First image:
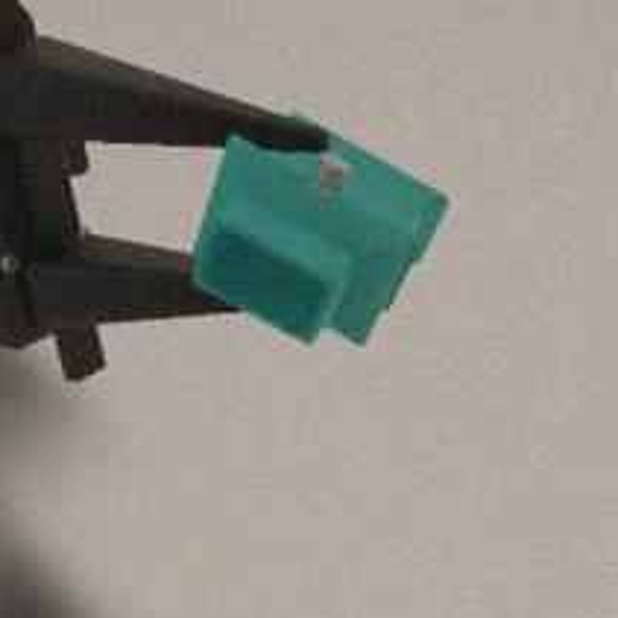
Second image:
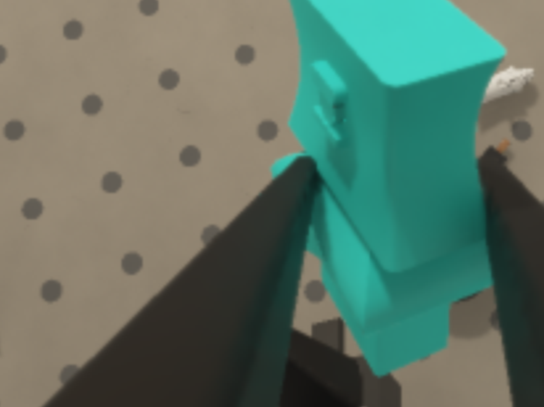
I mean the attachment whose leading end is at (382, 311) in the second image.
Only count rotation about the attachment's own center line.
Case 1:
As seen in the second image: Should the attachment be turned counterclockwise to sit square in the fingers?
no
